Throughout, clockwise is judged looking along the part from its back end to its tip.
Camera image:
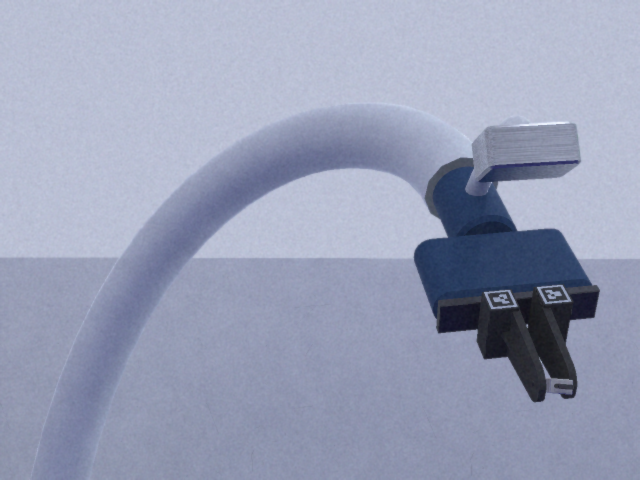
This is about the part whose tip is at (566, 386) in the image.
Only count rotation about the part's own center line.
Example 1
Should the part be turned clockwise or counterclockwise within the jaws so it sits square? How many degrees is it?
Clockwise, 10.6°
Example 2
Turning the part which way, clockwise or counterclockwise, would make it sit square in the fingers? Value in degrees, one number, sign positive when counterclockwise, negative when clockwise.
-10.6
